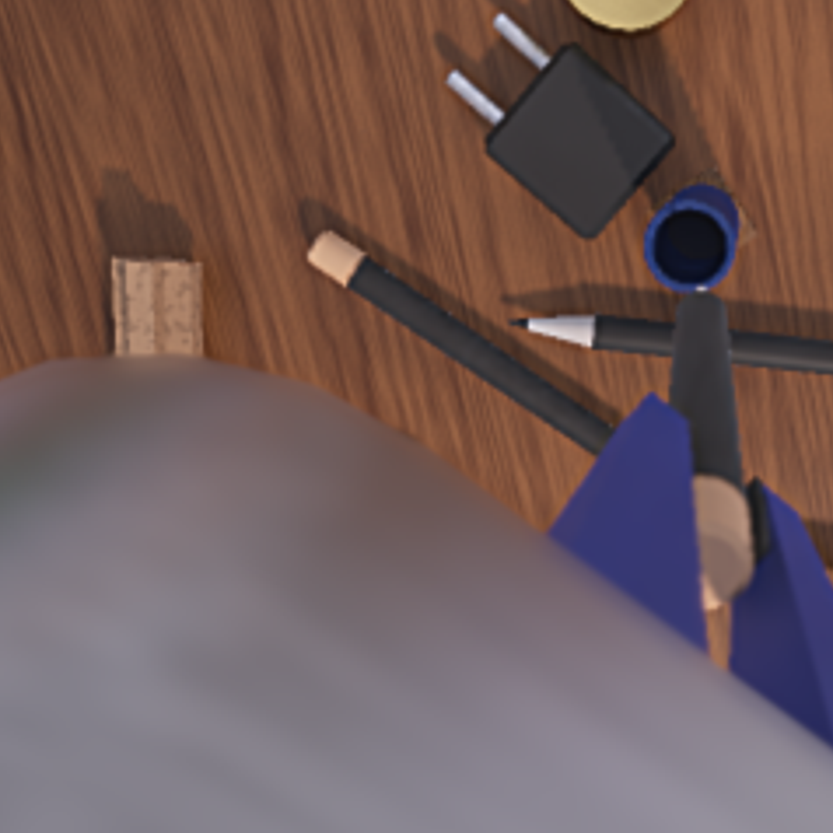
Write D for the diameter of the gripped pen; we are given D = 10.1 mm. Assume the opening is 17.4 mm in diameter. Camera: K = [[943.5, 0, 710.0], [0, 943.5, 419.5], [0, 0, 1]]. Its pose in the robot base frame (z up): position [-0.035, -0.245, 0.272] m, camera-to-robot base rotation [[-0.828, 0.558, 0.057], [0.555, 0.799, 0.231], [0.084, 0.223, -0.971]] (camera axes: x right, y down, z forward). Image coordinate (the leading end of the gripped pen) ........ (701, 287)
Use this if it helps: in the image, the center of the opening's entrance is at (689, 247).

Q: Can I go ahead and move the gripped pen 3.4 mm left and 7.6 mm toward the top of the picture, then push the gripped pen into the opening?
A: No. Tilt the gripped pen's back end 3° left and 3° toward the top of the picture, pivoting on its leading end. Then make that move, and slide it straight in.
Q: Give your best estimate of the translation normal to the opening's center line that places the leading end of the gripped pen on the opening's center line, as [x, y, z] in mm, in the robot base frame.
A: [-1.4, -8.1, 0.2]
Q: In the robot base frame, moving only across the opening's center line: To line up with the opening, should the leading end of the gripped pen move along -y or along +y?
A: -y
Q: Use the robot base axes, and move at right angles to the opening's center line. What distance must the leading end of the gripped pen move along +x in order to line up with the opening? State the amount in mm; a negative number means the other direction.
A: -1.4
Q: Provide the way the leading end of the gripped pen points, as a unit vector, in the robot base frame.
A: [-0.14, -0.08, -0.99]
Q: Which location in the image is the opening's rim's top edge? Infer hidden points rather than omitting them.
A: (688, 209)
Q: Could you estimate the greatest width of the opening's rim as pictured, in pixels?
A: 76
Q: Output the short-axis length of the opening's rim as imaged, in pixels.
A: 74
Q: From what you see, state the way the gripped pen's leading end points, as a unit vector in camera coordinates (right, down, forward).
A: [-0.01, -0.36, 0.93]
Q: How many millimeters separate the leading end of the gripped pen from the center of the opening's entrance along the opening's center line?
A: Unclear from nearly end-on: probably 0 to 23 mm. A side view would help.
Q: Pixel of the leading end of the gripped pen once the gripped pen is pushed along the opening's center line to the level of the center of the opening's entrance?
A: (703, 280)
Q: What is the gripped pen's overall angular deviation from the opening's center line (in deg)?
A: 4
